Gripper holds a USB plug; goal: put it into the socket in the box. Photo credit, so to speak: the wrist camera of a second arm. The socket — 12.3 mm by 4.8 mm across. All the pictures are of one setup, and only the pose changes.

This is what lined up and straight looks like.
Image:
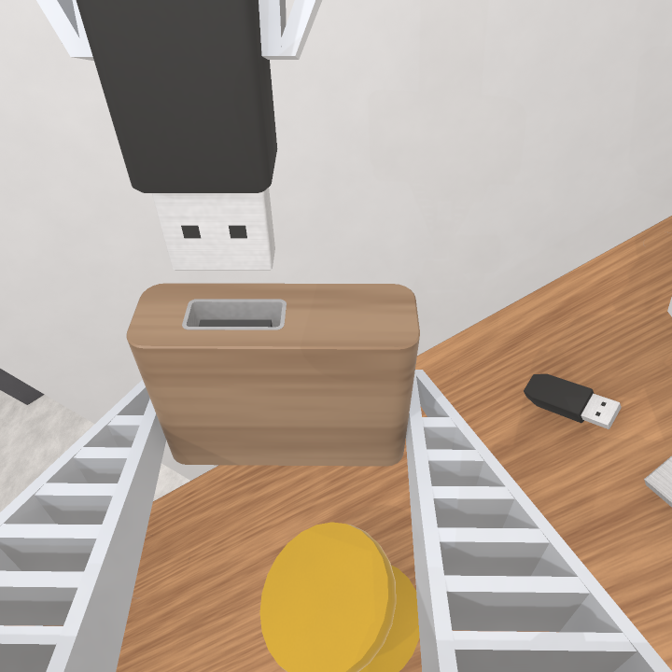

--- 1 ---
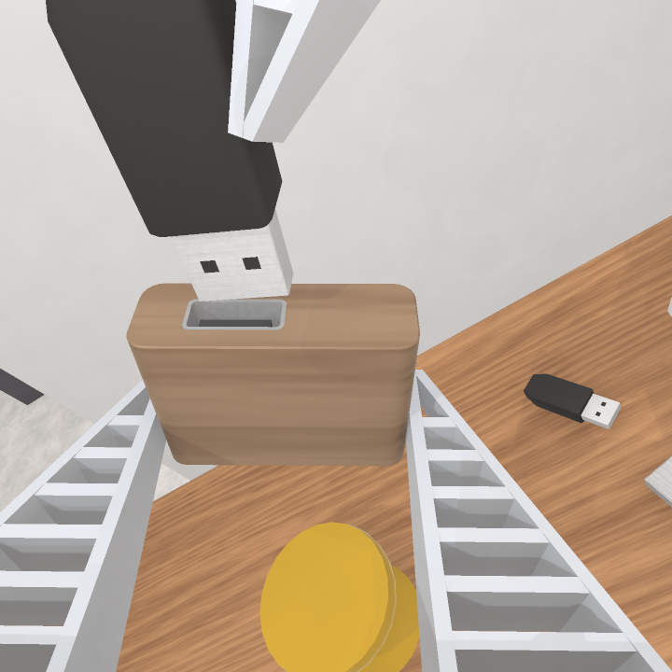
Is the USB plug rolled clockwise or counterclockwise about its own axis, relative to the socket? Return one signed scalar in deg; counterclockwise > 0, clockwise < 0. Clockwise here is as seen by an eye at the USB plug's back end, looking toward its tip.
-3.9
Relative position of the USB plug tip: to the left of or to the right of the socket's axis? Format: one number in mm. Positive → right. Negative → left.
2.1
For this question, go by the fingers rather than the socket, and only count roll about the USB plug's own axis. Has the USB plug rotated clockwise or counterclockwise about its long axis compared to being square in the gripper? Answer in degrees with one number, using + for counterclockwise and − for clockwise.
32.1
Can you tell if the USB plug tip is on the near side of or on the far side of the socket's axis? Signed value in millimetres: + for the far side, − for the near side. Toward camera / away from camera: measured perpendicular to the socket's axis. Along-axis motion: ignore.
0.3
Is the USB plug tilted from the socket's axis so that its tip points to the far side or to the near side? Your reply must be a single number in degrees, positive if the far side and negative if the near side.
-2.0
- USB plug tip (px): (247, 288)
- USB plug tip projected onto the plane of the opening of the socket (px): (250, 310)

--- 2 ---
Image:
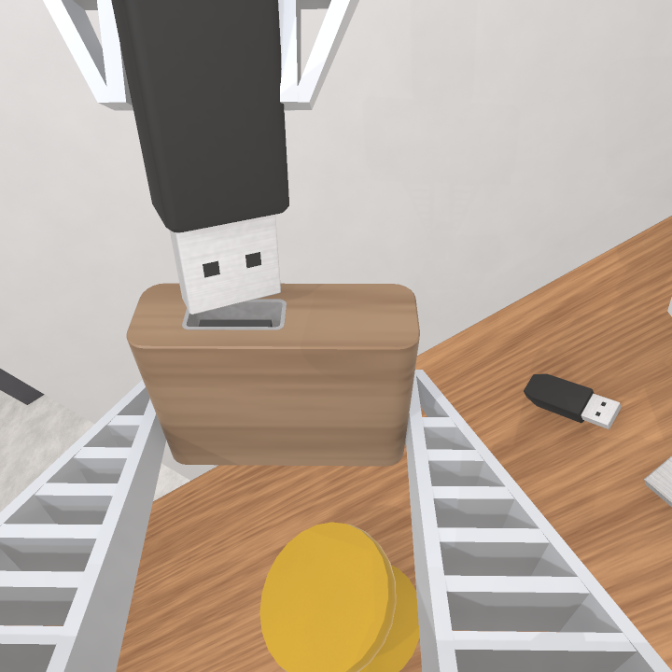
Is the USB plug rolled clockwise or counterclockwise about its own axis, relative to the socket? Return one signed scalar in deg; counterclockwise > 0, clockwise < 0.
26.8
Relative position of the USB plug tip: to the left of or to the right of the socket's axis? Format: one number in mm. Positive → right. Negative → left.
0.0
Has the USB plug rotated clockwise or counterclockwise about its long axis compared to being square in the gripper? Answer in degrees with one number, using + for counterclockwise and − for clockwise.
26.8
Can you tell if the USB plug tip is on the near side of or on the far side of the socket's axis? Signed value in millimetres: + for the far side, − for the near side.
-0.1
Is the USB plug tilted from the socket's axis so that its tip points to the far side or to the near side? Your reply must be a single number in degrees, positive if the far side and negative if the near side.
-10.3
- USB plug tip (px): (232, 296)
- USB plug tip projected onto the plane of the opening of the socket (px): (235, 314)

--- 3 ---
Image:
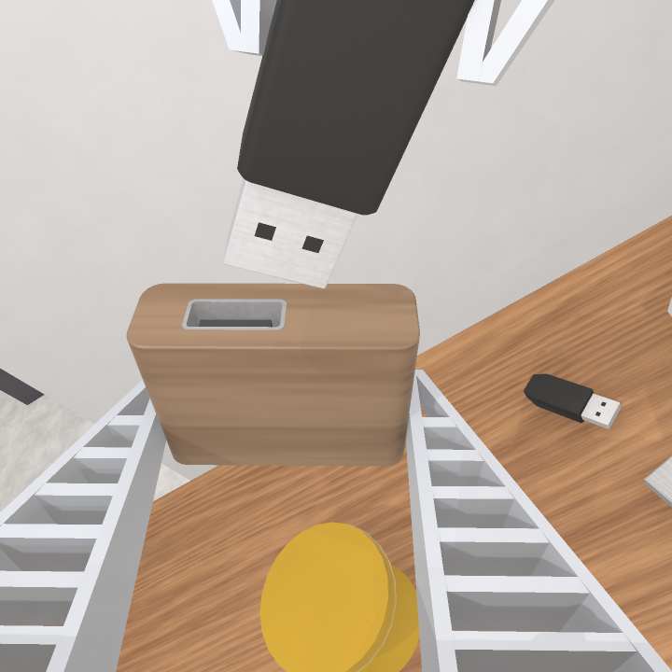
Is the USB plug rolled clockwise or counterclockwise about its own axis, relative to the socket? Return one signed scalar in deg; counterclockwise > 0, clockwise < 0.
3.1
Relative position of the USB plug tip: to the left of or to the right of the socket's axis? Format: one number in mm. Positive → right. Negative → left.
5.8
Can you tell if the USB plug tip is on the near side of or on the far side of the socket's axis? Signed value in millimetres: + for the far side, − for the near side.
-4.5
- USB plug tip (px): (275, 266)
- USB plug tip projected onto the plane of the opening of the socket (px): (282, 331)

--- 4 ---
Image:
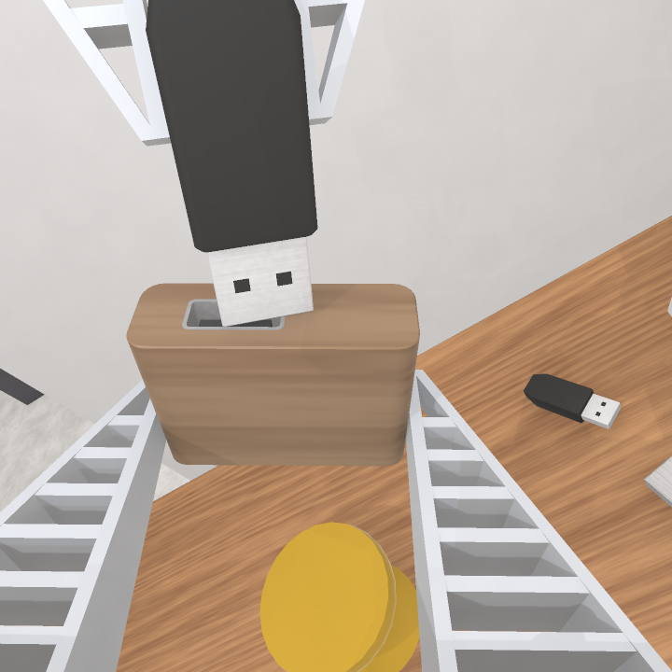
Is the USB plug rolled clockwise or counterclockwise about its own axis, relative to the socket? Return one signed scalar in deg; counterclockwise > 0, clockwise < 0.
14.7
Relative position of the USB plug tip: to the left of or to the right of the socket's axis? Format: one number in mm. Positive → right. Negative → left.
4.2
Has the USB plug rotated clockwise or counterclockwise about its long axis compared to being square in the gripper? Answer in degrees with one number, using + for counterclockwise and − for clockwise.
0.0
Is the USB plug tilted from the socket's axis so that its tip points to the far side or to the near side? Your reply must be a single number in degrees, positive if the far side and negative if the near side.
-9.7
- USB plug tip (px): (266, 310)
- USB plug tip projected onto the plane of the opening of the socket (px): (267, 313)

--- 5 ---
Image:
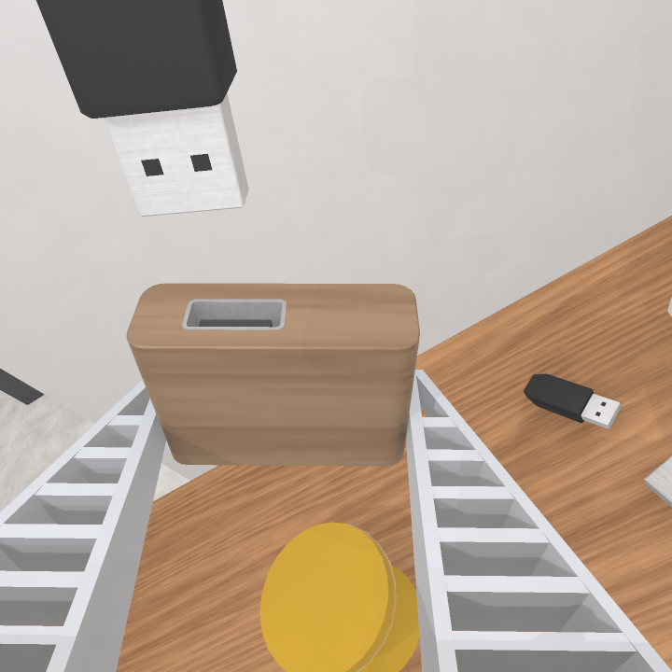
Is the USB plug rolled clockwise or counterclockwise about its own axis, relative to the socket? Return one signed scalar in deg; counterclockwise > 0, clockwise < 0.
0.0
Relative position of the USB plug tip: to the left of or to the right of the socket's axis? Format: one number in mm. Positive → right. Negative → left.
-2.1
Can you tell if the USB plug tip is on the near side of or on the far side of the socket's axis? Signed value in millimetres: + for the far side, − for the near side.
1.8
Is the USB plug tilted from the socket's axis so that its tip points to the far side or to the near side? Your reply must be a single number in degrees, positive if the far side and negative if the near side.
-6.0
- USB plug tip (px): (195, 203)
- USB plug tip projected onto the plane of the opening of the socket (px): (218, 308)

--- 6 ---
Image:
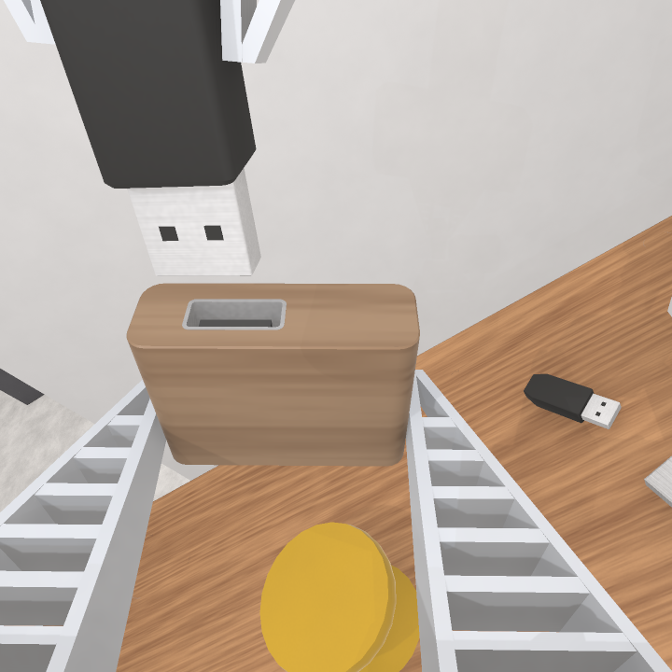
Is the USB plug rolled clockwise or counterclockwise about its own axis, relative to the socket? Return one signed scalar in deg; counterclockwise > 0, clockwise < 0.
-7.0
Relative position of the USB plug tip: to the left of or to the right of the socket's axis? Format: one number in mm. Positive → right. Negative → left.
-2.0
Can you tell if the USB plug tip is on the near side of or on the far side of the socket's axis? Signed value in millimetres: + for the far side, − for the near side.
-1.4
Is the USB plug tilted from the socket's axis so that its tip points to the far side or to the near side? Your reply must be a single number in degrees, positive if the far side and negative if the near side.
-9.4
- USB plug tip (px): (209, 267)
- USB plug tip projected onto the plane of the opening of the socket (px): (221, 324)
